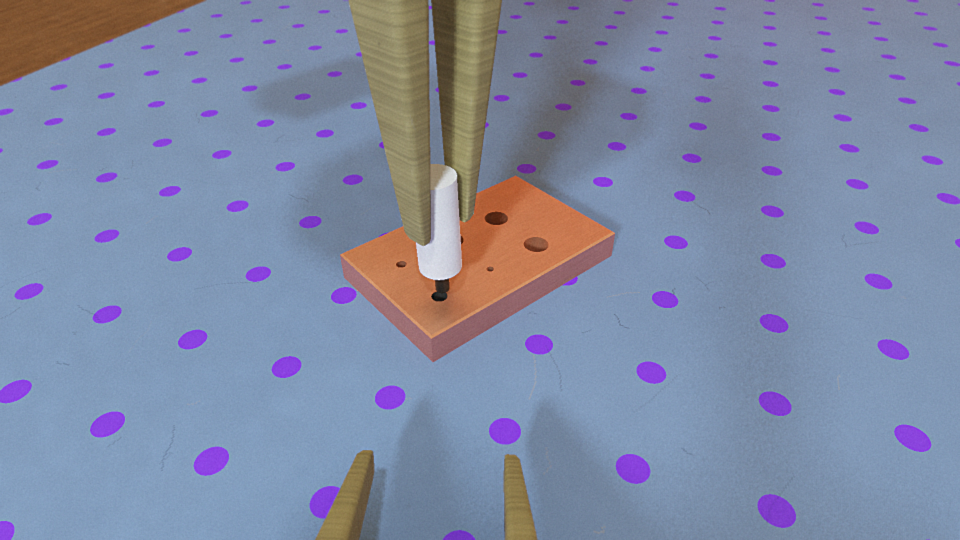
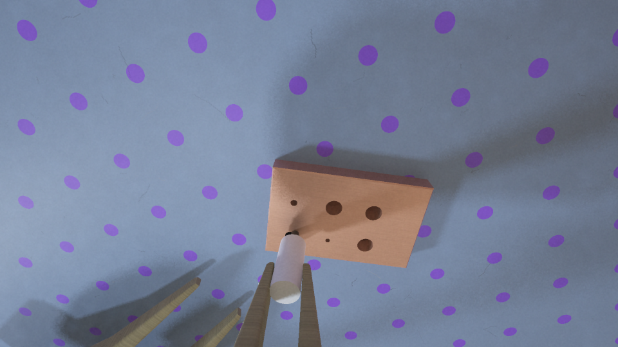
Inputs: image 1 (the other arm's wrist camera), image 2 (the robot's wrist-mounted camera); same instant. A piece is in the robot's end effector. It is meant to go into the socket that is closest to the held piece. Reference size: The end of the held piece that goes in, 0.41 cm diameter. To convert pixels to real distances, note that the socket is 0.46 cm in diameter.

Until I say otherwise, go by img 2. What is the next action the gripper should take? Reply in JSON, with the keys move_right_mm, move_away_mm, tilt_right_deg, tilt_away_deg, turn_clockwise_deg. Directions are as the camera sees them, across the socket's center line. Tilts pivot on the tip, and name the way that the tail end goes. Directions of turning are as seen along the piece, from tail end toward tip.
{"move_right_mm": -2.5, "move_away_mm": 1.8, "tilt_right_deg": 2, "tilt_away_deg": 0, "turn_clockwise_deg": 0}
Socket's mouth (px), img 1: (439, 296)
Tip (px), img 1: (442, 288)
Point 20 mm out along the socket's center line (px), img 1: (436, 239)
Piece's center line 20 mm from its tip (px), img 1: (437, 233)
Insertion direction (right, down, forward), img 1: [0.00, 0.78, 0.63]
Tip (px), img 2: (295, 233)
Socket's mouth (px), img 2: (289, 235)
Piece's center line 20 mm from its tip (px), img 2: (290, 261)
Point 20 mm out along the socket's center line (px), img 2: (285, 263)
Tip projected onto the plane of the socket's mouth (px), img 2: (295, 233)
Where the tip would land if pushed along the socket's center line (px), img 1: (442, 289)
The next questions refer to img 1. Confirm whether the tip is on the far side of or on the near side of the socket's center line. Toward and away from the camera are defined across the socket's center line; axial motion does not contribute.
Far side
